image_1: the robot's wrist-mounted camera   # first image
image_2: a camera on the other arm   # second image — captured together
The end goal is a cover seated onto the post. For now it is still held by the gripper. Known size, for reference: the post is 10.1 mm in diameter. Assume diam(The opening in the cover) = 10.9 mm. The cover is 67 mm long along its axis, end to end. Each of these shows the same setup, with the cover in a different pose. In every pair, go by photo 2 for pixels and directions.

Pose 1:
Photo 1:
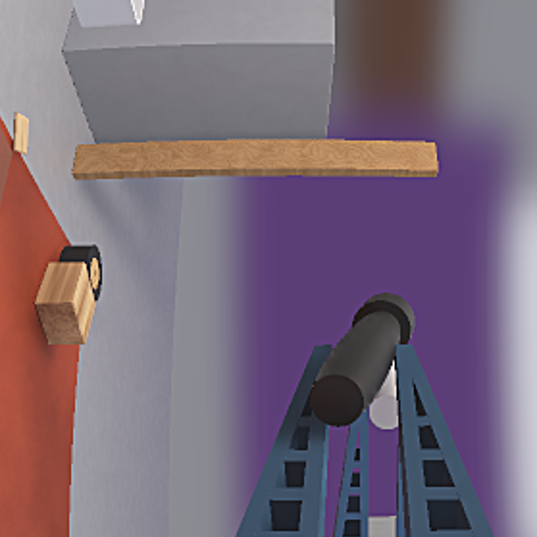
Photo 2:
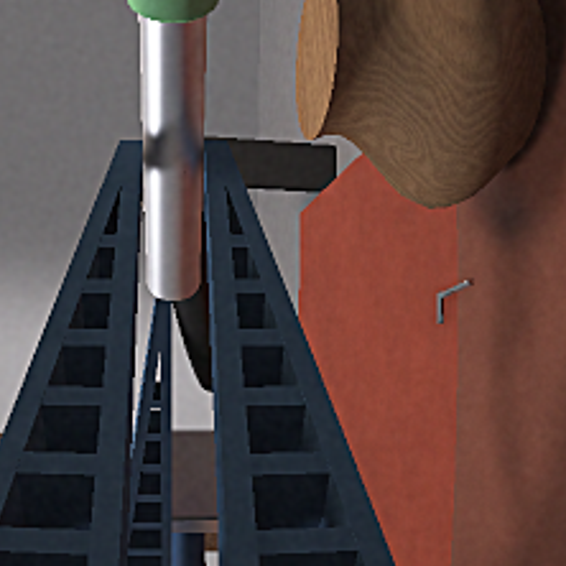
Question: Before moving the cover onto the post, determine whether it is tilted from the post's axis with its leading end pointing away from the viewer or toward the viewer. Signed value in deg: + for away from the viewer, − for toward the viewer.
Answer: 1
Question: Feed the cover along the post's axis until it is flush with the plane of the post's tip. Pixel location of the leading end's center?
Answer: (174, 186)

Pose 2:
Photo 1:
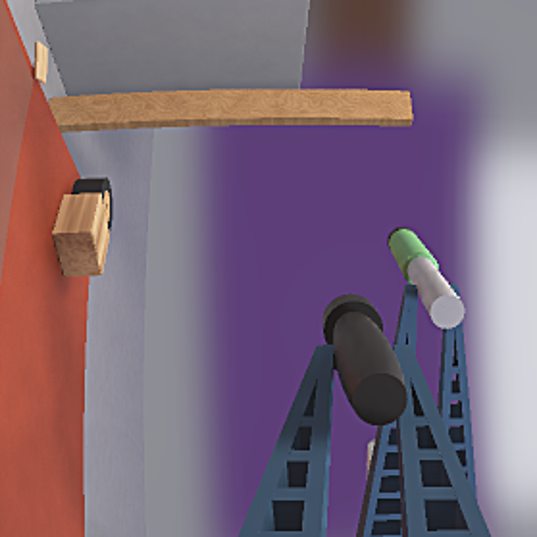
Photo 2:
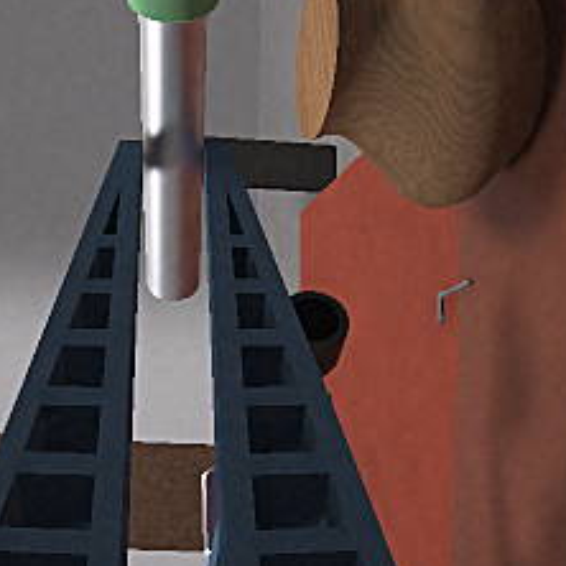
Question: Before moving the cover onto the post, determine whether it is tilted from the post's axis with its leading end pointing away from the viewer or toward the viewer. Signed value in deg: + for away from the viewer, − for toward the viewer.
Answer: -3
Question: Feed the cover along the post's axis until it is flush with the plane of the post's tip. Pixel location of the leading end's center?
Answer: (321, 273)

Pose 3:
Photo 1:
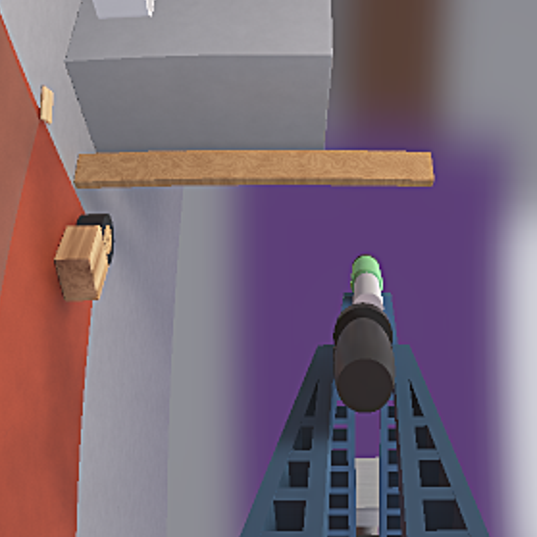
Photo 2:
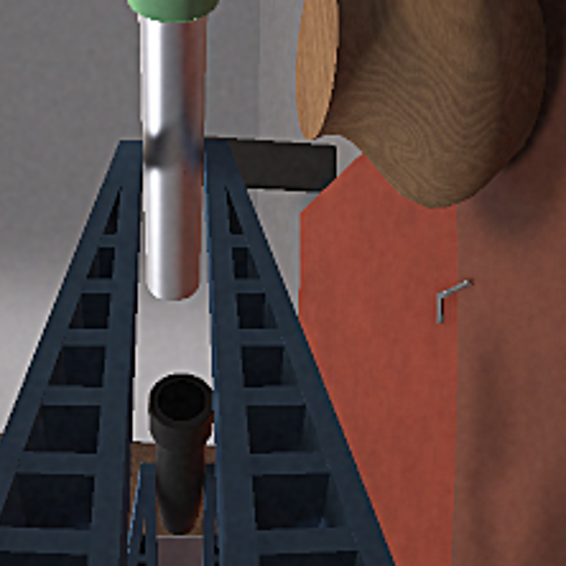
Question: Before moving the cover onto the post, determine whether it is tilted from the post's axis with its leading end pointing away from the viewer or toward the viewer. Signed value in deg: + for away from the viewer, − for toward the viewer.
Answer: -3
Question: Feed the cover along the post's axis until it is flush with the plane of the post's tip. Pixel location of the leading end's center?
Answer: (183, 277)

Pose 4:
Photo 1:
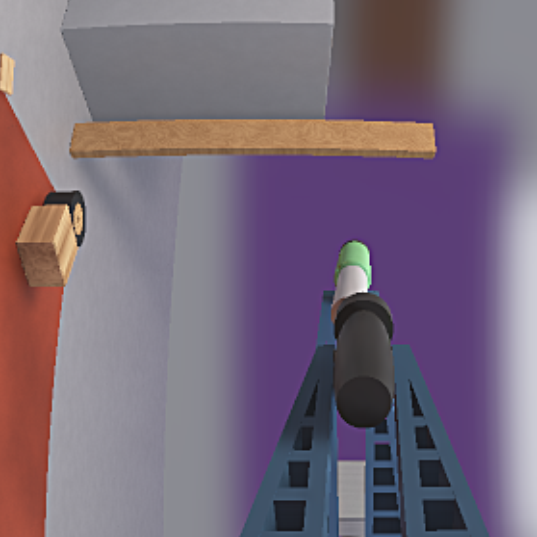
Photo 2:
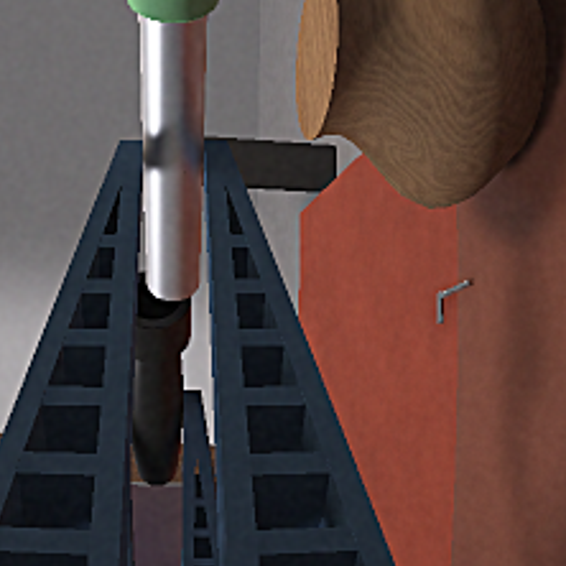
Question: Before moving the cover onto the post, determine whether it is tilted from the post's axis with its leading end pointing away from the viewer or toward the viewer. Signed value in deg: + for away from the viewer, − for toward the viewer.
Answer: 0
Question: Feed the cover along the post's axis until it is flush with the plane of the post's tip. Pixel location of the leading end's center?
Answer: (152, 281)

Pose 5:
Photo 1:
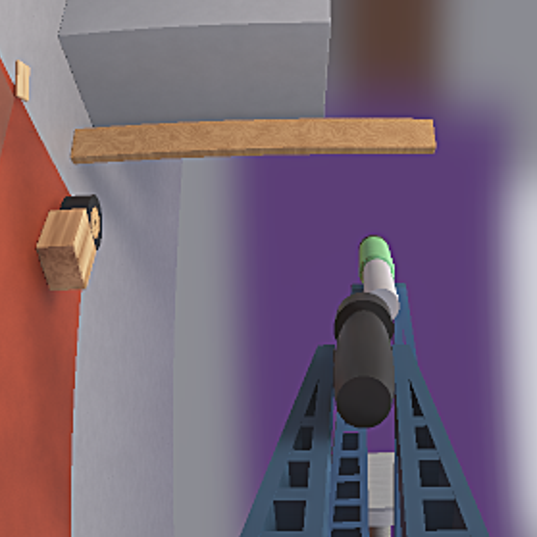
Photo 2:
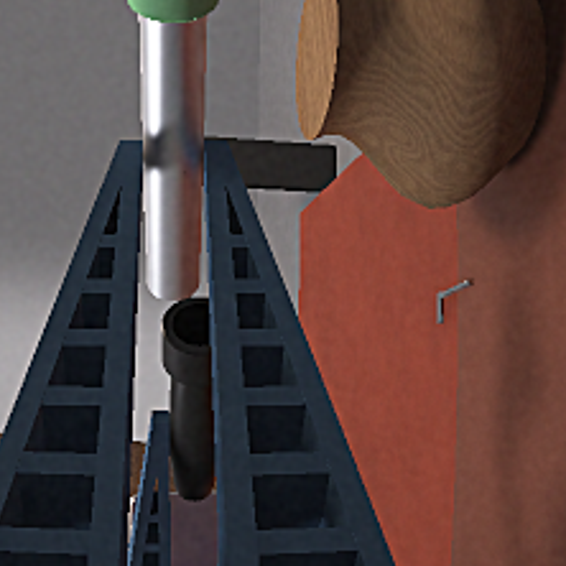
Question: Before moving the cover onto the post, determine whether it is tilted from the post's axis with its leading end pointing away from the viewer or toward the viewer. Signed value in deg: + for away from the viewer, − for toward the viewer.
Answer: 0
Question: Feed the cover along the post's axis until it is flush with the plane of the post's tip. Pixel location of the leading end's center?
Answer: (200, 285)
